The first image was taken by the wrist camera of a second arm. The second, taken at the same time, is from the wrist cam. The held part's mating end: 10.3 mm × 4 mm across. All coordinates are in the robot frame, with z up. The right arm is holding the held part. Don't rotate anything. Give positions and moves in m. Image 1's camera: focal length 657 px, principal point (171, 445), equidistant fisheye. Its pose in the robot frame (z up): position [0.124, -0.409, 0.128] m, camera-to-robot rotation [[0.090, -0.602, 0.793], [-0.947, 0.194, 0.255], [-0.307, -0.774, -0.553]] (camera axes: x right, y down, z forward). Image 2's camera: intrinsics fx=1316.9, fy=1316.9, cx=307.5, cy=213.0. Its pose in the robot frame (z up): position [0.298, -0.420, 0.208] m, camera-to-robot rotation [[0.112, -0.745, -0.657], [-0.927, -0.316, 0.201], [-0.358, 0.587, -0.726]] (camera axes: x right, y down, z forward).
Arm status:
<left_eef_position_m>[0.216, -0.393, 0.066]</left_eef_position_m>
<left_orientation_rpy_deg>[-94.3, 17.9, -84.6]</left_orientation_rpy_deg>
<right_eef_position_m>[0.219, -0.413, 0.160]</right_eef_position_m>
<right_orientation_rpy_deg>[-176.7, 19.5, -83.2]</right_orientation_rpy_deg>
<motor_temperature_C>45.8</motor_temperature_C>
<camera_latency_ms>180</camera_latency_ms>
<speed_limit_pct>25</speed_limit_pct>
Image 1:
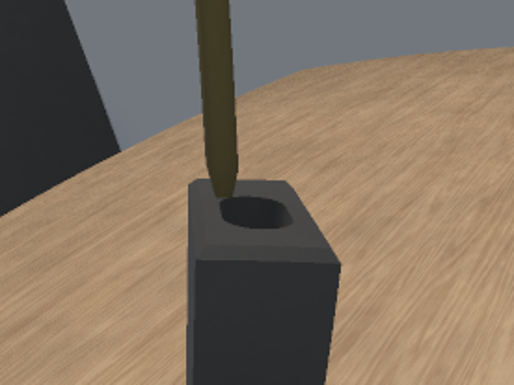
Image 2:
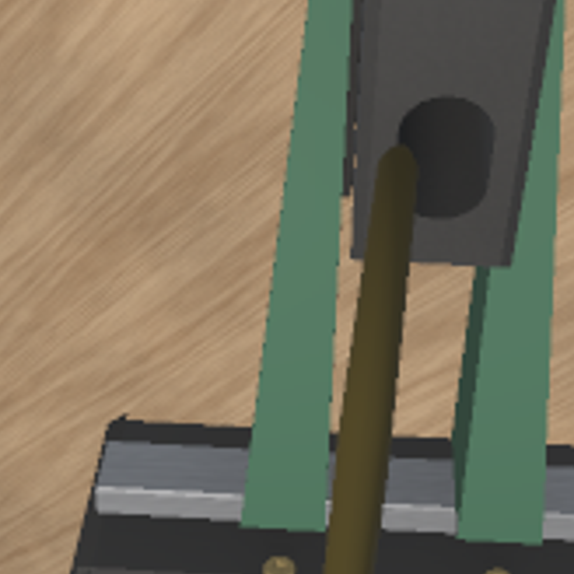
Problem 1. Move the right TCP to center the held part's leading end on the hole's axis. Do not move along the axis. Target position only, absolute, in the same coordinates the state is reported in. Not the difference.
[0.219, -0.417, 0.159]
